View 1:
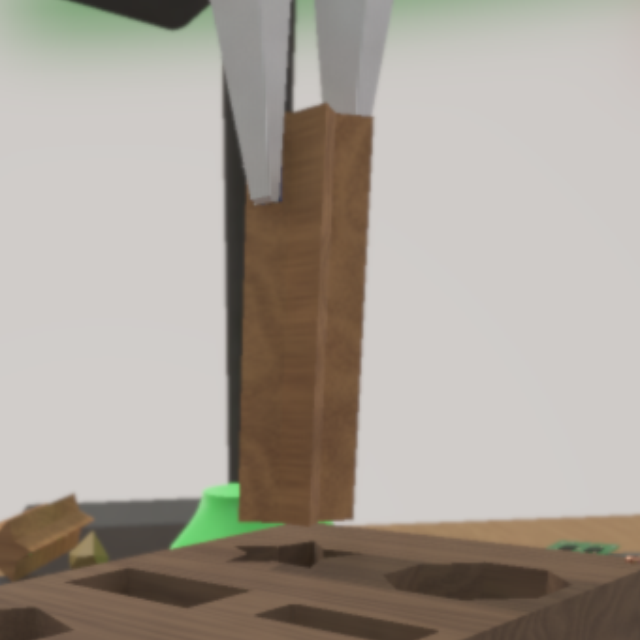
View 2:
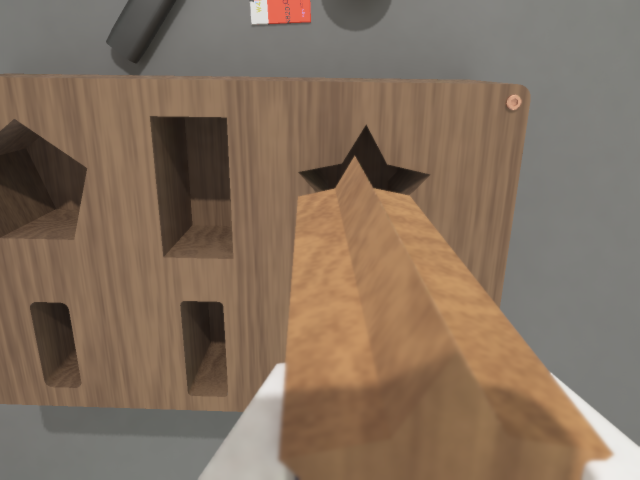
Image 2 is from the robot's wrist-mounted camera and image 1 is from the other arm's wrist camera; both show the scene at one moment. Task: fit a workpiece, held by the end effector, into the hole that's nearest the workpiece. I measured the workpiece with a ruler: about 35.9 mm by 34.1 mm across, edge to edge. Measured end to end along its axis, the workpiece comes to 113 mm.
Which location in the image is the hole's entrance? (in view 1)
(288, 553)
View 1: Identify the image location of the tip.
(290, 519)
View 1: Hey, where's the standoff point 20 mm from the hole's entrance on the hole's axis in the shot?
(289, 490)
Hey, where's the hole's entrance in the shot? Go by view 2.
(363, 194)
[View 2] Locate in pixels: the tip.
(353, 213)
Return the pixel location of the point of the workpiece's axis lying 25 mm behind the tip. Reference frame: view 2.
(361, 238)
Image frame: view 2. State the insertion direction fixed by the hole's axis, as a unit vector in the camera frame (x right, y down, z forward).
[0.03, -0.33, 0.94]
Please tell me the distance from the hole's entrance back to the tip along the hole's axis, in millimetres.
11.7
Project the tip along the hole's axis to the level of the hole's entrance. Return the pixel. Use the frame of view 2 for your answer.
(352, 204)
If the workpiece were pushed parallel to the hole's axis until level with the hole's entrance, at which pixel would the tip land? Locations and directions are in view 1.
(290, 556)
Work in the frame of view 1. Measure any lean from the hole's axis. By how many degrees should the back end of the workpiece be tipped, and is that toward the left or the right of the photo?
1.8°, toward the left.
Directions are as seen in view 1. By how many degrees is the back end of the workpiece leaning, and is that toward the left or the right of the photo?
1.8°, toward the right.
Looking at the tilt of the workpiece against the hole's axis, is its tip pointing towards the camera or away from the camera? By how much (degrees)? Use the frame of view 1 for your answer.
2.3° towards
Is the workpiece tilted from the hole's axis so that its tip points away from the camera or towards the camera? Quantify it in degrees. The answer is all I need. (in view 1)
2.3° towards
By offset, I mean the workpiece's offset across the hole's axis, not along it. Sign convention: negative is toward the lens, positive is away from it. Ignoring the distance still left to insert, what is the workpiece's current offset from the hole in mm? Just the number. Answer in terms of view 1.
-5.1
